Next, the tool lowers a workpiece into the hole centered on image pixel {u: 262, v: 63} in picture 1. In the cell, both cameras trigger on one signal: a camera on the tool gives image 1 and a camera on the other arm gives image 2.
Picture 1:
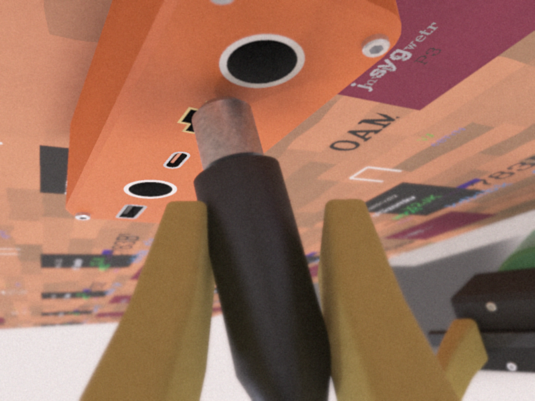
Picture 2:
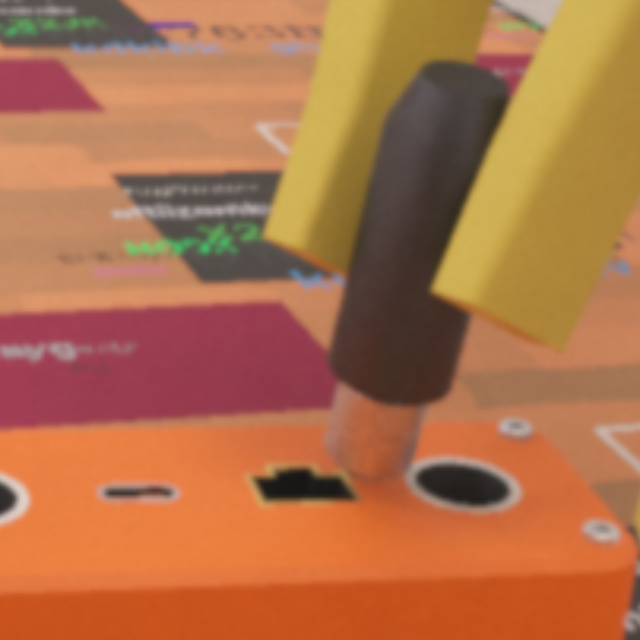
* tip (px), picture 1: [220, 108]
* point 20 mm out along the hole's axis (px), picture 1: [273, 170]
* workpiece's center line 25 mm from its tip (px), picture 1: [251, 232]
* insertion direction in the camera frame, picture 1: [-0.09, -0.94, 0.32]
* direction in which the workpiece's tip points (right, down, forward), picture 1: [-0.25, -0.93, 0.29]
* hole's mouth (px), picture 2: [462, 484]
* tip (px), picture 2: [366, 461]
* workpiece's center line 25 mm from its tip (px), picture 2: [409, 294]
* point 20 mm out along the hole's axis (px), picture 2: [483, 341]
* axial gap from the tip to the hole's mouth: 2.4 mm
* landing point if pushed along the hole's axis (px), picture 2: [363, 478]
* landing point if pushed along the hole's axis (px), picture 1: [219, 97]

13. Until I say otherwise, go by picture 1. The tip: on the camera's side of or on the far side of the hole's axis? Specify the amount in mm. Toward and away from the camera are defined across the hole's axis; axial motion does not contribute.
9.6 mm to the far side

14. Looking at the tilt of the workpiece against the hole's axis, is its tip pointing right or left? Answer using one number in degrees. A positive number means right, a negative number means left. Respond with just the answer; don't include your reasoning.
-9

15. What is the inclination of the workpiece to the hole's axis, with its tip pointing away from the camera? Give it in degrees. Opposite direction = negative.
-2

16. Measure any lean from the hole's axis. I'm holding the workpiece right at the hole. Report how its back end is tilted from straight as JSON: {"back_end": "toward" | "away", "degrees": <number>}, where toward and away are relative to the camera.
{"back_end": "away", "degrees": 2}

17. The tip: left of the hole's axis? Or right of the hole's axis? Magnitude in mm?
8.2 mm left

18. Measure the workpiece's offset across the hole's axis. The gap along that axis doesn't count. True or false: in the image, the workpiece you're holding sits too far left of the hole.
True

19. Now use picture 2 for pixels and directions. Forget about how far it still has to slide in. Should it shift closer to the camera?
No

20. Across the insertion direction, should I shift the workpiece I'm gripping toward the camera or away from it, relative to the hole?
I should shift it away from the camera.

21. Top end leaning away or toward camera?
toward

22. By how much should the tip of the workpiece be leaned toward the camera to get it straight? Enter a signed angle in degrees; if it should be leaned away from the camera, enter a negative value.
7°
